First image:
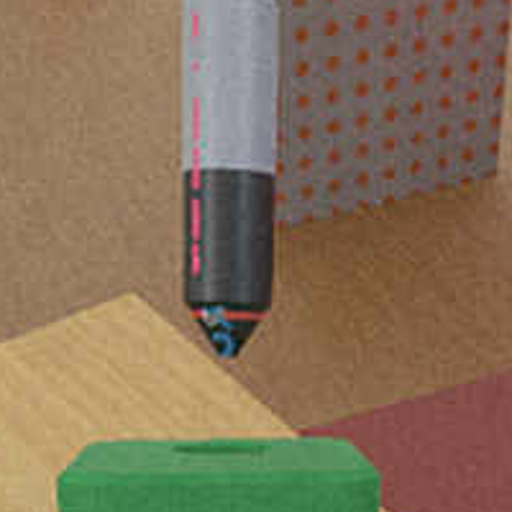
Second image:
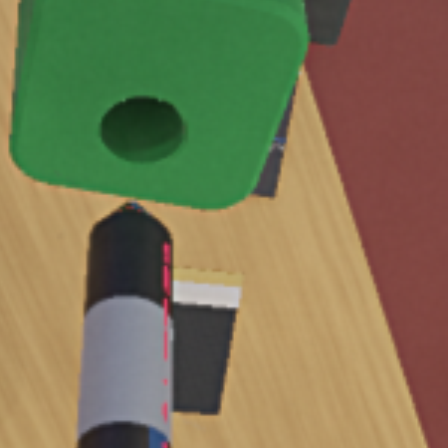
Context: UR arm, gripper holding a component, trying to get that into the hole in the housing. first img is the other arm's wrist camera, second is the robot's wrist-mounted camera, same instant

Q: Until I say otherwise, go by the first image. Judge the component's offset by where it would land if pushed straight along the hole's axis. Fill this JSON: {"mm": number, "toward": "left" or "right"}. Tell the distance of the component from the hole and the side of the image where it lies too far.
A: {"mm": 0.6, "toward": "right"}
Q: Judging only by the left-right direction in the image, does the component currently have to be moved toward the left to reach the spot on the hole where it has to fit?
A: Yes
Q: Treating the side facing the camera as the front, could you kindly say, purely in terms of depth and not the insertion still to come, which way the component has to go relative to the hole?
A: Toward the front
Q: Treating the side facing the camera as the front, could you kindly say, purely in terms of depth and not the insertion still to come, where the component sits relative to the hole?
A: Behind it
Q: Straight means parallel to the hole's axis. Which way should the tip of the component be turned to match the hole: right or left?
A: Right
